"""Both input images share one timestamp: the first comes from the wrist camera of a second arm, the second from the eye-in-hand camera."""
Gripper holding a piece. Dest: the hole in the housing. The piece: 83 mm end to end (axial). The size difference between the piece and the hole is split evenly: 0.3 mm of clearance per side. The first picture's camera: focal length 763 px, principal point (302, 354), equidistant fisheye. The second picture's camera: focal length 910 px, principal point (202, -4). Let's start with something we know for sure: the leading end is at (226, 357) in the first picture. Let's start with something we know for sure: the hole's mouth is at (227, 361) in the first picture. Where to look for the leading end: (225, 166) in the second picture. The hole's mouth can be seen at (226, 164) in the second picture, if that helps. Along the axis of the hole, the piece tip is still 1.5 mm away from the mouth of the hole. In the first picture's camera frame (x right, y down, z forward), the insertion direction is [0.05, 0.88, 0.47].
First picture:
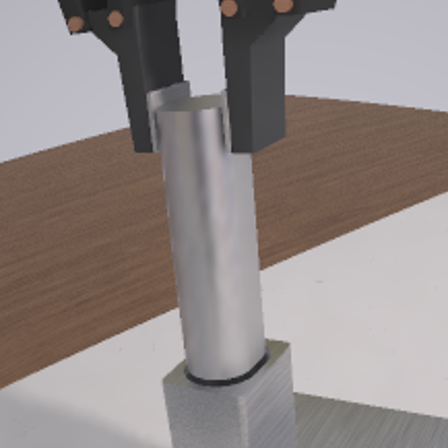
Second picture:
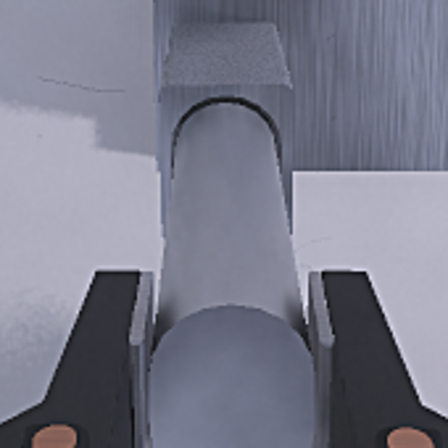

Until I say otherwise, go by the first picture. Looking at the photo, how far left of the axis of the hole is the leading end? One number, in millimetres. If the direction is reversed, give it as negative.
+0.1

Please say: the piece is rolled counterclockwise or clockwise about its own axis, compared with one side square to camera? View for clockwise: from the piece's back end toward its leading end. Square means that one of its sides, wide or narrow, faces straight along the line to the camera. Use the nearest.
Clockwise

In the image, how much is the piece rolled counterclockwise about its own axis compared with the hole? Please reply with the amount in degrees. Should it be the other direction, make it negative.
0

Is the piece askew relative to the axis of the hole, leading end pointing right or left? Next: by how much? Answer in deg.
0 deg

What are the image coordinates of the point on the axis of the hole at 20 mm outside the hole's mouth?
(221, 306)

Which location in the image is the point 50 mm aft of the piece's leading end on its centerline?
(212, 210)

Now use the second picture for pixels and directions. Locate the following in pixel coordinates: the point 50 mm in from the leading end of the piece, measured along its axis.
(228, 280)

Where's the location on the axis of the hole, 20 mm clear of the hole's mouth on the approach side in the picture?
(227, 202)

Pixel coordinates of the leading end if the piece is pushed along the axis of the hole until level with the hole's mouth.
(225, 164)

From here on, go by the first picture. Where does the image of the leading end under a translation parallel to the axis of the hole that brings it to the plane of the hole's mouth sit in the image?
(227, 361)
